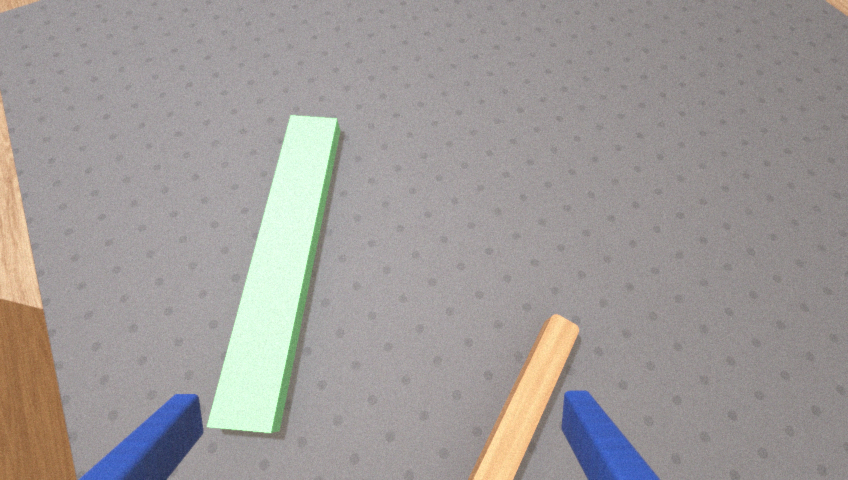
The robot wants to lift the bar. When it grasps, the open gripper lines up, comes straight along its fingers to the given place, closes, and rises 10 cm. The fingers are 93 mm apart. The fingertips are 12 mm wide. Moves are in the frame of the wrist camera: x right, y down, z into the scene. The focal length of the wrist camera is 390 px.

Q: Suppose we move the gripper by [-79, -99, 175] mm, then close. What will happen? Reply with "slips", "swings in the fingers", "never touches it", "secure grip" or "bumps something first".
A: never touches it

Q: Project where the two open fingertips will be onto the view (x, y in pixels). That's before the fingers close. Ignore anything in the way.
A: [231, 163] and [363, 163]

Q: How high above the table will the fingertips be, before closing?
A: 23 mm
